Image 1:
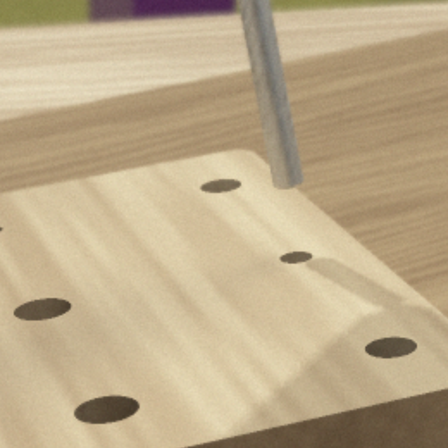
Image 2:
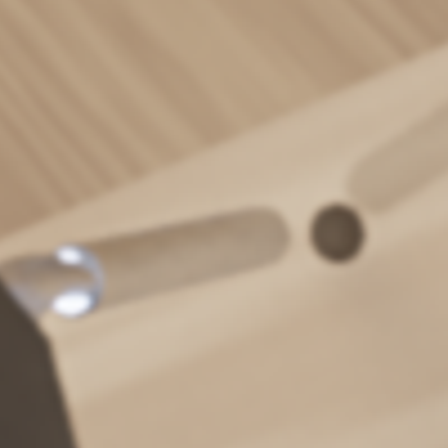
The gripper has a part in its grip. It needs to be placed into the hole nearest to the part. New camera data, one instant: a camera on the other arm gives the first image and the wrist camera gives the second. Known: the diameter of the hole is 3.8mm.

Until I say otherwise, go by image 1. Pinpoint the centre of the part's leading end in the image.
x=289, y=185

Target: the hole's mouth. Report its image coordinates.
x=296, y=257

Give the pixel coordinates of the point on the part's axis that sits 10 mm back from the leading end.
x=273, y=102

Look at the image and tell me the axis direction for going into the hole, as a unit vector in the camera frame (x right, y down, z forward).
[0.10, 0.94, 0.34]

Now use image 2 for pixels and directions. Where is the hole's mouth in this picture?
x=337, y=233

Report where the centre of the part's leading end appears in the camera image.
x=265, y=235

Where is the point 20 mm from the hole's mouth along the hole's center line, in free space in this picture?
x=230, y=230

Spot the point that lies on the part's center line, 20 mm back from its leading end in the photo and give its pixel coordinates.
x=122, y=269

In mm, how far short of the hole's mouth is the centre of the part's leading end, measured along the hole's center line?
8.1 mm

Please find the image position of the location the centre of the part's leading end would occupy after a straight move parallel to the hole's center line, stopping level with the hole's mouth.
x=306, y=235

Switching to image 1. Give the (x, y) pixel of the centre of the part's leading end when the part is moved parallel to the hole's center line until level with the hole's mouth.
x=295, y=251

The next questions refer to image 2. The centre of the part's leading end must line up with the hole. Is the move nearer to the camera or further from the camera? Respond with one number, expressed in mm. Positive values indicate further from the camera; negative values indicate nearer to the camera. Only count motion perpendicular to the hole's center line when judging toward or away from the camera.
-2.0

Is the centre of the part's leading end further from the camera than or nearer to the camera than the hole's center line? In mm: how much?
2.0 mm further

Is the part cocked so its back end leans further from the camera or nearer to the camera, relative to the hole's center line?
further

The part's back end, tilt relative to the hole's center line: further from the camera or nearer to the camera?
further

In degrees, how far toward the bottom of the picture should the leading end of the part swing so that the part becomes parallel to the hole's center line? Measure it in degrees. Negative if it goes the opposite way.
6

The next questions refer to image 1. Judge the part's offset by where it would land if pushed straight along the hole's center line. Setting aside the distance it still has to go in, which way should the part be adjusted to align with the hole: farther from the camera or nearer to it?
Nearer

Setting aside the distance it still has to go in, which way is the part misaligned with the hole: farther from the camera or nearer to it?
Farther
